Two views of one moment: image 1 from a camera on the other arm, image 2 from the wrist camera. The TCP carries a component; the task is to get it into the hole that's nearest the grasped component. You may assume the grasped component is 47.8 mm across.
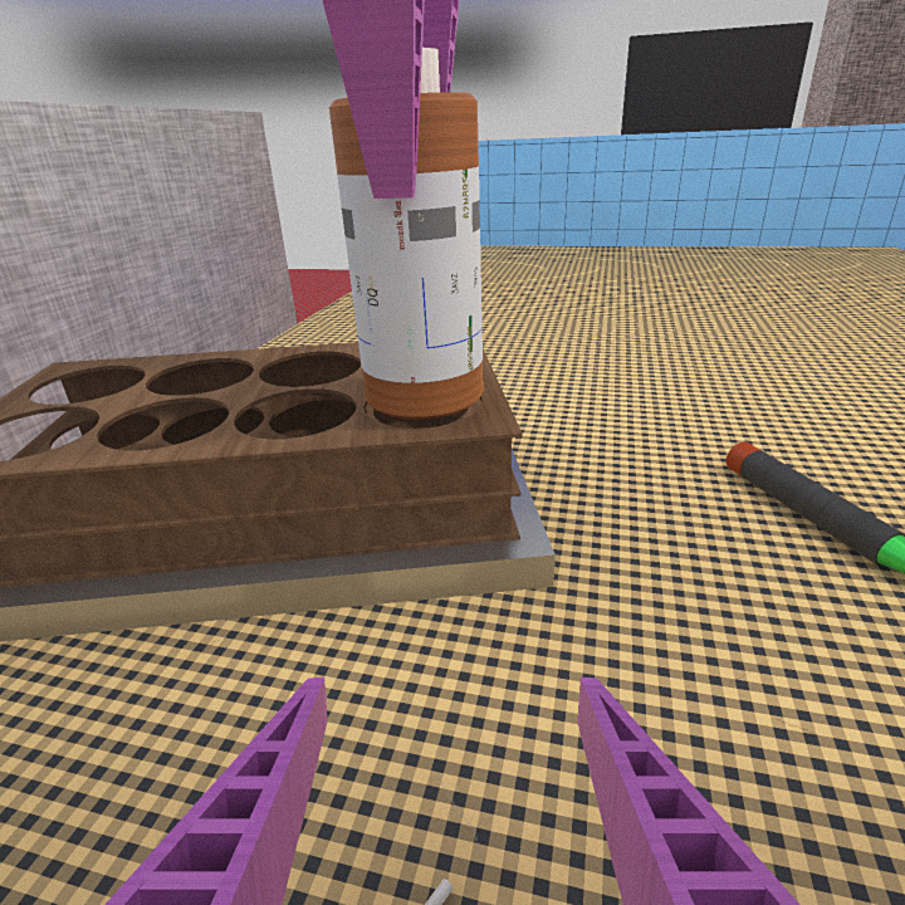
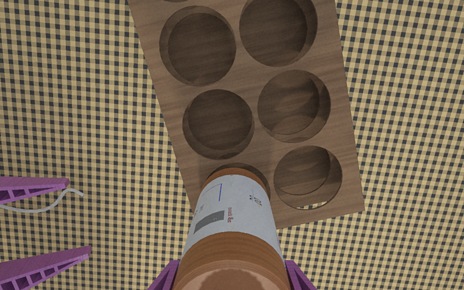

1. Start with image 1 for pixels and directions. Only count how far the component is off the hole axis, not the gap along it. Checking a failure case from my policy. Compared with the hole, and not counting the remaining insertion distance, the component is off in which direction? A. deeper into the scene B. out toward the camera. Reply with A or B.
B
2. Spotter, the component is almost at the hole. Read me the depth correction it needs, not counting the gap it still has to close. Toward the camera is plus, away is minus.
-2.2 mm
